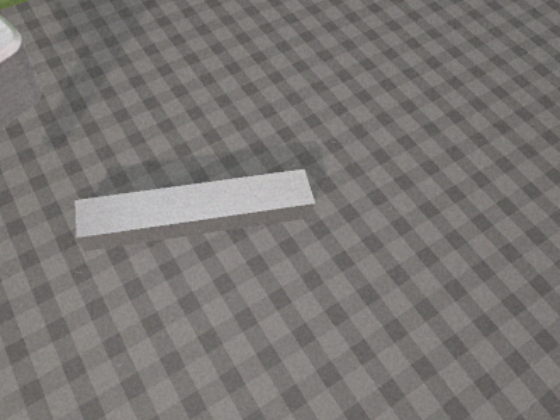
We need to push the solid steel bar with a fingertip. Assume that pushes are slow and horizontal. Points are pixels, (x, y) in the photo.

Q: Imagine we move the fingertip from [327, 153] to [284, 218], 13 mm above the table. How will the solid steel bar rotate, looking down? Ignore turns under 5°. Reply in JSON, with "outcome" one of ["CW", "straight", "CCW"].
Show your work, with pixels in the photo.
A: In the photo, it goes mostly down.
The center of mass is at [195, 209].
The push's line passes right of the center of mass.
Pushing down, right of the center of mass, turns it clockwise.
Answer: {"outcome": "CW"}
